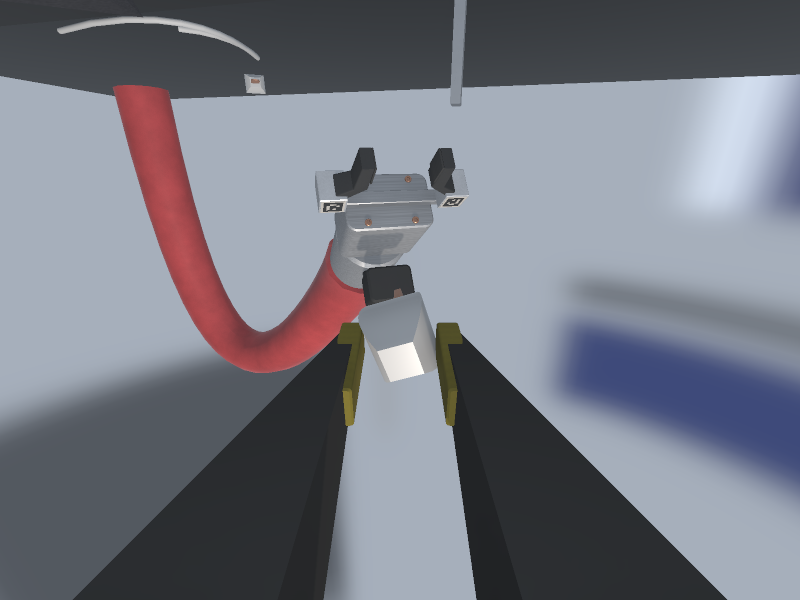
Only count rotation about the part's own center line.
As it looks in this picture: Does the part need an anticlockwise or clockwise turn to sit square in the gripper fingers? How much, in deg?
18 degrees clockwise

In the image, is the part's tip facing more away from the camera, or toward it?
Away

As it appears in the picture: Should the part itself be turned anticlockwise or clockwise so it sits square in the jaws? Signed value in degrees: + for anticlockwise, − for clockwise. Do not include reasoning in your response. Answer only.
-18

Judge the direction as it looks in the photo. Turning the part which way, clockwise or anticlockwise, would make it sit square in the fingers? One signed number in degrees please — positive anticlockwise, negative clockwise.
-18

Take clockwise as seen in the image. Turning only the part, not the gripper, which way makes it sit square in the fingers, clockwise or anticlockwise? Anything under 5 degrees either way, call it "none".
Clockwise
